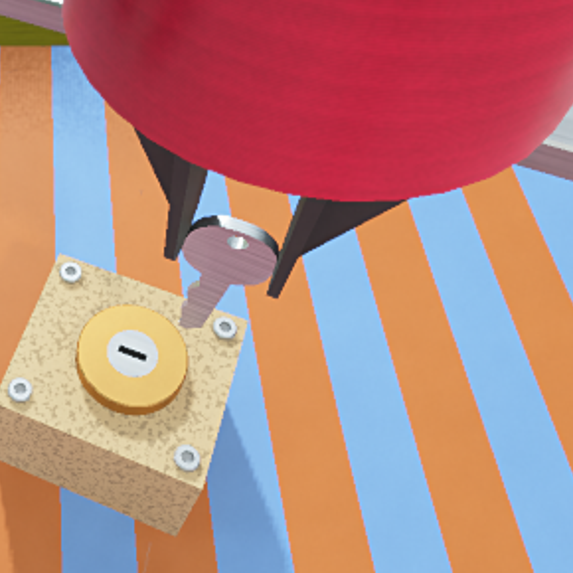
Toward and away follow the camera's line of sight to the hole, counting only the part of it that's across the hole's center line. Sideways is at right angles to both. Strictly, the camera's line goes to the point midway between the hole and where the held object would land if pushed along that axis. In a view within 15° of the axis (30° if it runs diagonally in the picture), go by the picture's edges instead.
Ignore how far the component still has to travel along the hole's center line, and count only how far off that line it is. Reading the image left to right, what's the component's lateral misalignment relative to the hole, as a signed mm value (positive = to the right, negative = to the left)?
+9.7 mm
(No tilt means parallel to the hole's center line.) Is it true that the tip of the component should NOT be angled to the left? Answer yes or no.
yes
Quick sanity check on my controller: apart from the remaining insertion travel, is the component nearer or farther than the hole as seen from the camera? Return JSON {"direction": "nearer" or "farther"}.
{"direction": "nearer"}
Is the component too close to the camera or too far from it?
Too close
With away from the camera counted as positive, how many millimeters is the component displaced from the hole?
-3.1 mm
